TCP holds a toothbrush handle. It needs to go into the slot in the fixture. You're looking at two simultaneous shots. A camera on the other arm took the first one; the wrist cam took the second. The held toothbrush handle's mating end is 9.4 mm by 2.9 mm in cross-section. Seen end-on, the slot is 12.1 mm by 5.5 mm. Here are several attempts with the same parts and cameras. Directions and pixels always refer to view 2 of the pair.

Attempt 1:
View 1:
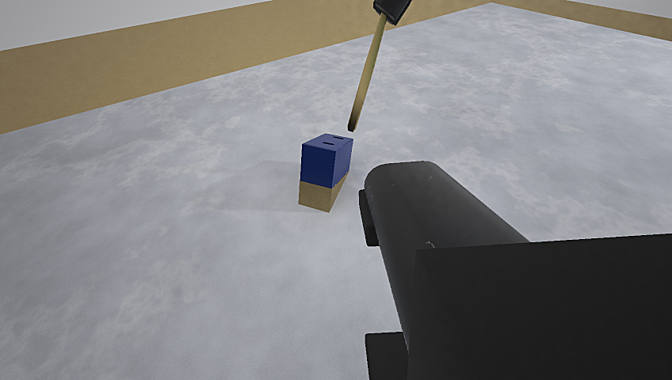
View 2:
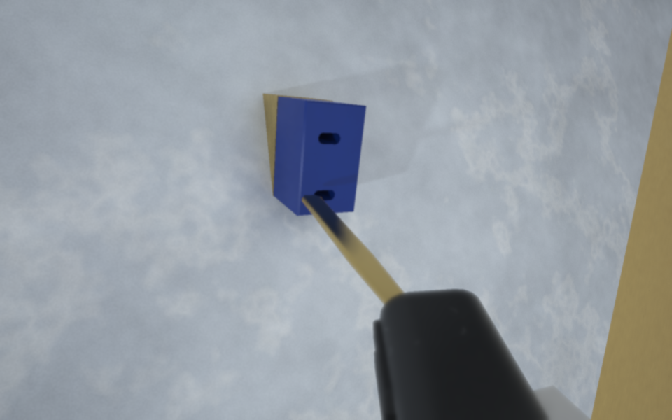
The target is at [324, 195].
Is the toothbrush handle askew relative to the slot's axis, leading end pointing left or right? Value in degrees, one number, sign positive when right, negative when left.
8

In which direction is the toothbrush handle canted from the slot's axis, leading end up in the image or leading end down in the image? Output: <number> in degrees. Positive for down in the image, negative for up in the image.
-2

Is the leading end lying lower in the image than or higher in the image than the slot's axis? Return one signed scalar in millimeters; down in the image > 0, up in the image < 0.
-4.1

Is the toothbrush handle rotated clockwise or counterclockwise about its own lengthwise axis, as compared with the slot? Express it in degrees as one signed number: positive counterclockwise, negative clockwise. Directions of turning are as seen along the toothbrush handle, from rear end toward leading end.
1

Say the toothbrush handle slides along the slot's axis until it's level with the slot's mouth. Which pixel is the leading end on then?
[301, 191]

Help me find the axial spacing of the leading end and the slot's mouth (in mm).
9.6

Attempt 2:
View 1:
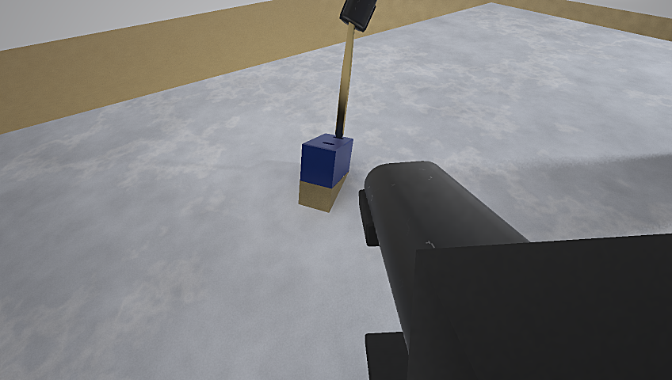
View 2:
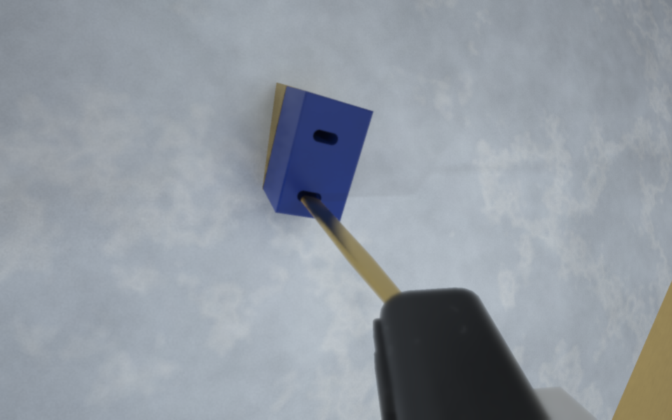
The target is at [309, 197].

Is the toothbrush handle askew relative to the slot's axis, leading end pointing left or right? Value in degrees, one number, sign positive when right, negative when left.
0

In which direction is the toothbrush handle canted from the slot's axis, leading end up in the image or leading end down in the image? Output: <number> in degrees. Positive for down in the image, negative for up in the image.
0

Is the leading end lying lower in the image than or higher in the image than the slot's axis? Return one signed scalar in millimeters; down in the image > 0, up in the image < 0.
0.3

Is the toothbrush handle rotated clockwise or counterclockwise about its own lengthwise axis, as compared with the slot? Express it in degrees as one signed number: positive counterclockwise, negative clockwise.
0

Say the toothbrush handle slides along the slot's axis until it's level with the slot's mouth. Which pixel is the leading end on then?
[308, 198]

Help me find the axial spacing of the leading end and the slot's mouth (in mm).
0.2

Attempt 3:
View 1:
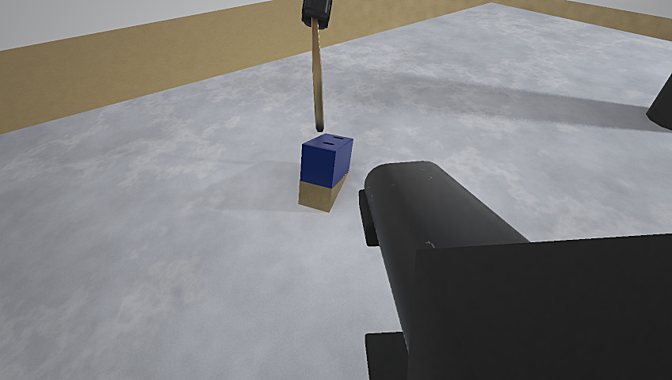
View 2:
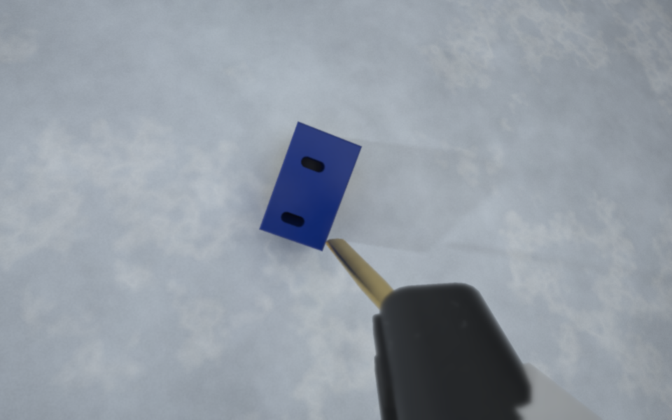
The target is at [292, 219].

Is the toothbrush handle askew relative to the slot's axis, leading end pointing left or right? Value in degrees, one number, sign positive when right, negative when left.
-8

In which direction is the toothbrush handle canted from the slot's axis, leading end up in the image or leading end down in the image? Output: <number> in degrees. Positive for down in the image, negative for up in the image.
-3

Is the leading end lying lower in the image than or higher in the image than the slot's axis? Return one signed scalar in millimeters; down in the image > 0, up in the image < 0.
10.5

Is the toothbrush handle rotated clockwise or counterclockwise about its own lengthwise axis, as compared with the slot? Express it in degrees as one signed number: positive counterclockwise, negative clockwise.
23

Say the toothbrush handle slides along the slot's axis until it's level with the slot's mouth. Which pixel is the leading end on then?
[333, 239]

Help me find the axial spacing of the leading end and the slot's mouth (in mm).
1.8
